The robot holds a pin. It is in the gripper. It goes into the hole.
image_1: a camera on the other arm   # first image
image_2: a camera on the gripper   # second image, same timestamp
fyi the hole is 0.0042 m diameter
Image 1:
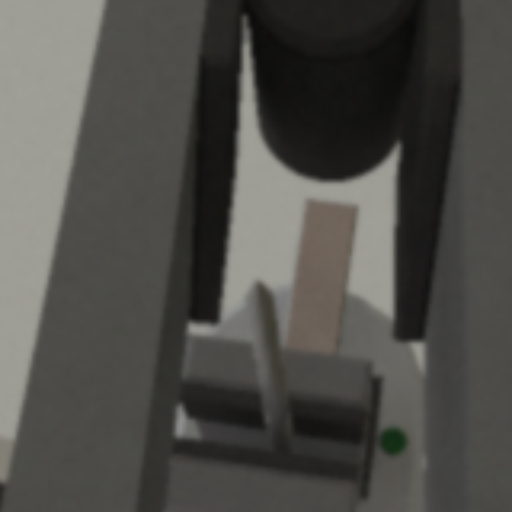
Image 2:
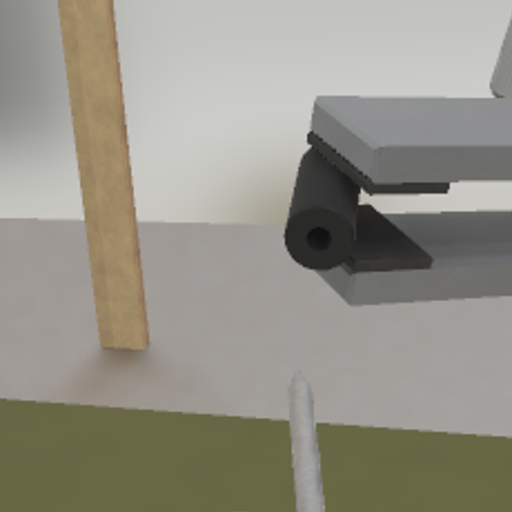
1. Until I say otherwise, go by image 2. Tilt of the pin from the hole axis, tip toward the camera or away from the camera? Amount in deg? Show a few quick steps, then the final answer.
Tip at (297, 370)
20 mm back along its center line: (306, 463)
If it were straight, that would be at (283, 455)
The difference has a component of 5.3 px away from the camera
At about 7.17 px/mm, that's 5.3 / 7.17 = 0.7 mm
Its rear end leans asin(0.7 / 20) = 2° that way, so its tip points toward the camera
Answer: Toward, 2°

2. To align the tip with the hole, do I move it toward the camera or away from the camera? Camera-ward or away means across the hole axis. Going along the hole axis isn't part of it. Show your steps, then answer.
Image 2: tip at (297, 370), hole at (319, 239)
Image 1: tip at (257, 281), hole at (331, 112)
Let g be the gap along the axis, d the offset away from image 2's camera, and s the offset to the right in image 2
s ≈ 0.1 mm
In image 2 it looks 16.7 mm out along the axis: 0.41 g + 0.91 d = 16.7
In image 1 it looks -7.7 mm across the axis (right is positive): 1.0 d - 0.07 s = -7.7
Solving: g = 57.8 mm, d = -7.7 mm
Answer: Away
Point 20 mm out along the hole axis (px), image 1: (331, 184)
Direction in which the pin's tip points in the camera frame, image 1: [-0.07, -0.51, -0.86]
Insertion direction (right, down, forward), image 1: [-0.05, -0.38, -0.92]
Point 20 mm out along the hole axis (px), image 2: (310, 293)
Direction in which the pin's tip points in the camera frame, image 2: [-0.06, -0.65, 0.76]
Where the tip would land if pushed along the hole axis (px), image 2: (326, 195)
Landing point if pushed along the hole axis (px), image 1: (232, 105)
